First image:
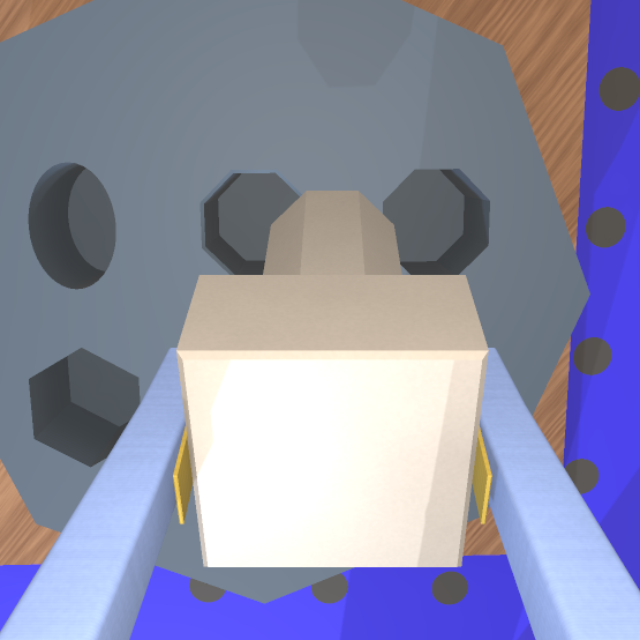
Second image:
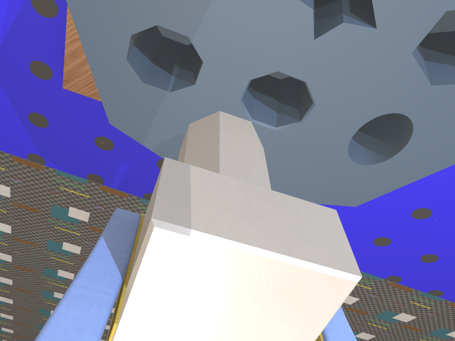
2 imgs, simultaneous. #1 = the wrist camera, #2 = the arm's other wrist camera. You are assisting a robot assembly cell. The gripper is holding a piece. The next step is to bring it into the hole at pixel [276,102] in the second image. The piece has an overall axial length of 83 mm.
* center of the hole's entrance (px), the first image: (255, 225)
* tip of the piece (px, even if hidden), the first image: (332, 246)
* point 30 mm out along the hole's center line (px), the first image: (248, 234)
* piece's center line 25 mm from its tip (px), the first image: (332, 295)
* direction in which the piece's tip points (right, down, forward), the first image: [0.00, -0.53, 0.85]
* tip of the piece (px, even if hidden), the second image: (221, 148)
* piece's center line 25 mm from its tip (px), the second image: (221, 184)
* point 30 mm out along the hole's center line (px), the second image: (272, 149)
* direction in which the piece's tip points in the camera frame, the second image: [-0.02, -0.52, 0.86]
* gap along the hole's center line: 41.4 mm
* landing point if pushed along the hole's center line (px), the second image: (234, 82)
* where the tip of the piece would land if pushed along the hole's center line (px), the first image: (328, 232)
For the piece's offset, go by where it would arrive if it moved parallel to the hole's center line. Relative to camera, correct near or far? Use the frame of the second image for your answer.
Far
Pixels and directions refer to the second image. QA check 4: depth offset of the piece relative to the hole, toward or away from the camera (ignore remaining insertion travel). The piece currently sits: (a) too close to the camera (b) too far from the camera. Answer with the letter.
a
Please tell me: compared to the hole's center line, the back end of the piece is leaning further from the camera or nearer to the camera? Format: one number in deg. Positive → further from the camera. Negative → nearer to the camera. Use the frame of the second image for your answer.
-19
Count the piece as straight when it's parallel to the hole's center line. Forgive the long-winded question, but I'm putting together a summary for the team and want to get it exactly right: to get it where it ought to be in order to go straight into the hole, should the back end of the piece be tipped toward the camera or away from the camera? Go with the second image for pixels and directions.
Away
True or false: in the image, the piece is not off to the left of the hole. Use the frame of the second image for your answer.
False
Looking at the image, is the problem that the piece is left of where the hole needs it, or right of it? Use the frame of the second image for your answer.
It's left of it.
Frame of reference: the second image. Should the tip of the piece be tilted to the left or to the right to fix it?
The tip should be tilted to the right.
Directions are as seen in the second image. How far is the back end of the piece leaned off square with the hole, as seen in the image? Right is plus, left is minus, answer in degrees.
7°
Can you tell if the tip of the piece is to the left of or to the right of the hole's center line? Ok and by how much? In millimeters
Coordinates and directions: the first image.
21.7 mm right
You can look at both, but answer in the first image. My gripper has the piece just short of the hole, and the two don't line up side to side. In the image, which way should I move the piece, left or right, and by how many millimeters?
Left, 21.7 mm
